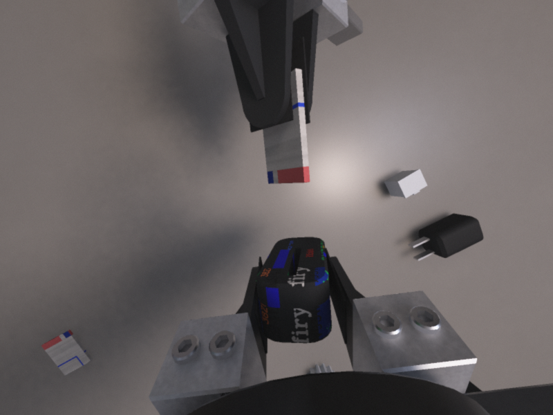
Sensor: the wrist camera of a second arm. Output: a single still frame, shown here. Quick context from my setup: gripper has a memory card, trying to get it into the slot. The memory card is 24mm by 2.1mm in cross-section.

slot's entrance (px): (295, 259)
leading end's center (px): (286, 183)
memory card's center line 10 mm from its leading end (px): (283, 153)
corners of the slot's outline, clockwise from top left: (294, 248), (301, 247), (296, 275), (287, 275)
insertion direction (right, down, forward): [0.09, 0.99, 0.14]
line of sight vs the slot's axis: 68.5°
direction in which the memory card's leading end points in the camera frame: [0.09, 0.99, 0.14]
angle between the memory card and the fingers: 0.0°
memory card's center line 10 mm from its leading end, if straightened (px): (283, 153)
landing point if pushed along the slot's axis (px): (293, 256)
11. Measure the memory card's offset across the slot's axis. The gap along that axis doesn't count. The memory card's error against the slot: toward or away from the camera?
Away
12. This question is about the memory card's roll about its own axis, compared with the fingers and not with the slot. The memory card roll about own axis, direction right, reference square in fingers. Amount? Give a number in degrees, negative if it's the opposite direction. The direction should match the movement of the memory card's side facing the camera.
-18.7
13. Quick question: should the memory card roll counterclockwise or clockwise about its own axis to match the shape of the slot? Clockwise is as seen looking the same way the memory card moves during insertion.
clockwise
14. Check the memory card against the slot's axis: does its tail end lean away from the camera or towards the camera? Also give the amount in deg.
0.0°
